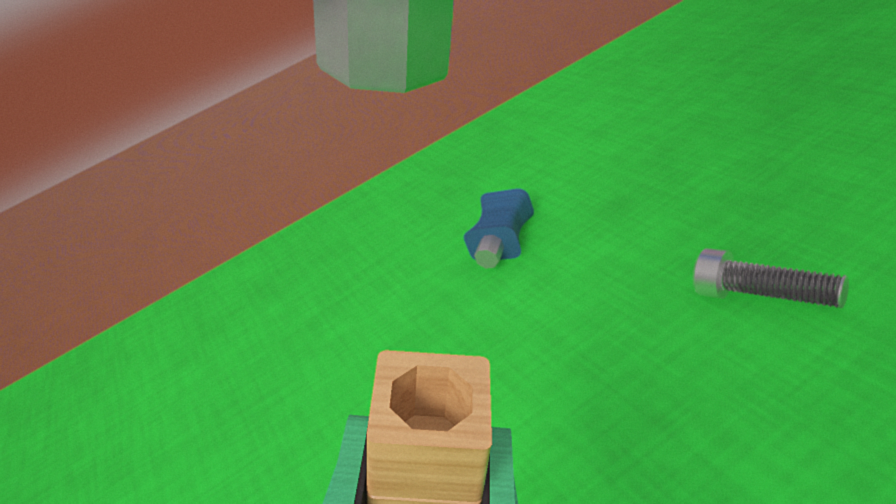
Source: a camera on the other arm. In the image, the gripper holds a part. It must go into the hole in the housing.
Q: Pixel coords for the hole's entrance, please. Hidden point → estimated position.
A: x=431, y=396
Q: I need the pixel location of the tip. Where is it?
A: x=385, y=63
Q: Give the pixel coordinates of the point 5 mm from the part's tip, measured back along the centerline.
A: x=385, y=22
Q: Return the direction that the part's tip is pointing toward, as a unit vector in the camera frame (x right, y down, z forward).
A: [-0.07, 0.77, 0.63]
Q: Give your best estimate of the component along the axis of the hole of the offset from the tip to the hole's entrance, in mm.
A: 67.2 mm
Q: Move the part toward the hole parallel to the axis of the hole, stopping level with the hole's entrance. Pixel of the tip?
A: x=381, y=422
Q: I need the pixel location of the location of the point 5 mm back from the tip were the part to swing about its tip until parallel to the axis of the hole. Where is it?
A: x=385, y=21
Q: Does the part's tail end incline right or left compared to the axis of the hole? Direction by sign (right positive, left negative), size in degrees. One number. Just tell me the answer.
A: 0
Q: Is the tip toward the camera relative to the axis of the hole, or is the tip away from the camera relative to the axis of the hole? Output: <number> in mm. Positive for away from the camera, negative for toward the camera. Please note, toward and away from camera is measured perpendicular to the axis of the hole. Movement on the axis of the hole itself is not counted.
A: -6.4
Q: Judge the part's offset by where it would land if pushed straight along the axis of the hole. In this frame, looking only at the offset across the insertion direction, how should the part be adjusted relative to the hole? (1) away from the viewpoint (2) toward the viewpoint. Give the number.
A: 1
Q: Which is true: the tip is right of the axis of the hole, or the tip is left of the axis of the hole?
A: left
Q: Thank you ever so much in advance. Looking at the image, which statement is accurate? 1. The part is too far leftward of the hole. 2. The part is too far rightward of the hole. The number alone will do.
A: 1
